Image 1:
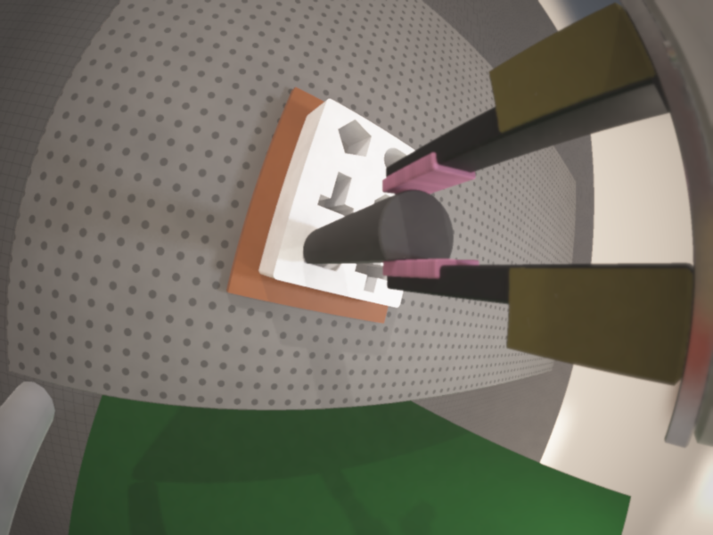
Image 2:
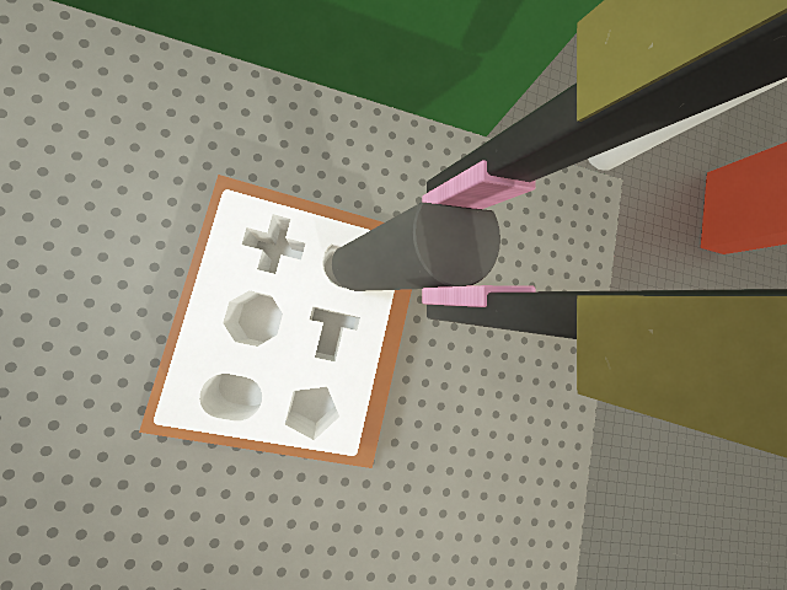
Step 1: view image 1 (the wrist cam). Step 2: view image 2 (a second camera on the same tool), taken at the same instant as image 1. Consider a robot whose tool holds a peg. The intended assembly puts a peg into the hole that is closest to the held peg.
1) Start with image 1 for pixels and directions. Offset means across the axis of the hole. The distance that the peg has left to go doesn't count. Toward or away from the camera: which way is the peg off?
Toward the camera

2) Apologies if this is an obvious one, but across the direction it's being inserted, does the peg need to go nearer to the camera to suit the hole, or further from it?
further

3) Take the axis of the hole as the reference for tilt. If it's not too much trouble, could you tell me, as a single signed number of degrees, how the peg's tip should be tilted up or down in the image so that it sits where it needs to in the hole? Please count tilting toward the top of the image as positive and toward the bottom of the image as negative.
+3.8°

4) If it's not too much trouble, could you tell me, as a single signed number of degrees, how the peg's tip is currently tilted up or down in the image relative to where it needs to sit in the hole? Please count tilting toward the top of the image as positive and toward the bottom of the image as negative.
-3.8°

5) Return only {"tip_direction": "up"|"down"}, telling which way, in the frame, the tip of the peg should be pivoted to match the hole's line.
{"tip_direction": "up"}

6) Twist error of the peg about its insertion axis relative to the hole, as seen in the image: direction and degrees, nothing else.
counterclockwise 14.4°

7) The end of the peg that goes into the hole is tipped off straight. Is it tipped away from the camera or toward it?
away

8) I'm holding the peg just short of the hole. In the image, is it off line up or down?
up

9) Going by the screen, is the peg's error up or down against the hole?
The error is up on the screen.
